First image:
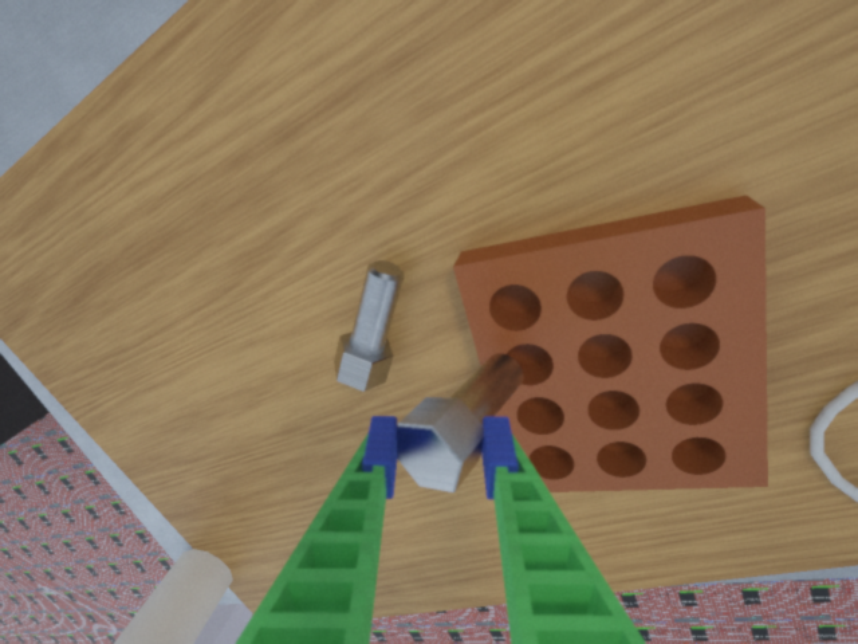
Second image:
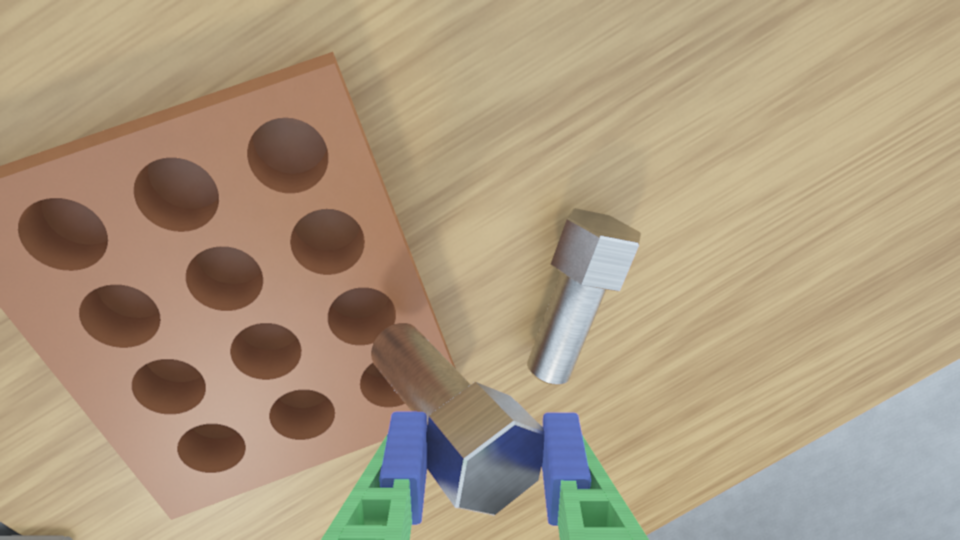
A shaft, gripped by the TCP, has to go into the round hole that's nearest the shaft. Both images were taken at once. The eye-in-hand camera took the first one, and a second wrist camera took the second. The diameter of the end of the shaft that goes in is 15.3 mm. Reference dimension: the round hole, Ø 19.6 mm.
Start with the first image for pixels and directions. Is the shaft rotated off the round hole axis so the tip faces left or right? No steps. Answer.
Right
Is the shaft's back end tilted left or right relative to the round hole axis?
Left
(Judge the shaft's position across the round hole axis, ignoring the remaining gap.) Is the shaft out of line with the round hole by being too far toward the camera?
Yes
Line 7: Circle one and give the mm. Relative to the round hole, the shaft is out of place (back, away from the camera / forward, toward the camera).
Forward, toward the camera, 3.2 mm
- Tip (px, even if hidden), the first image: (506,369)
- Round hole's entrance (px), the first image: (528,365)
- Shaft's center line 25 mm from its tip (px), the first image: (474,404)
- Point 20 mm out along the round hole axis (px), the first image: (525,395)
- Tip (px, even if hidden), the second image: (394,344)
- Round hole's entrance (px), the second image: (362,317)
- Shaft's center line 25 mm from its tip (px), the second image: (437,393)
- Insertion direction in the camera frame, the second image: [-0.21, -0.46, 0.87]
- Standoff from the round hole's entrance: 10.6 mm
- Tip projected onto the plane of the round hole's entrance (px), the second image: (390,324)
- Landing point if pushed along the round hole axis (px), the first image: (508,355)
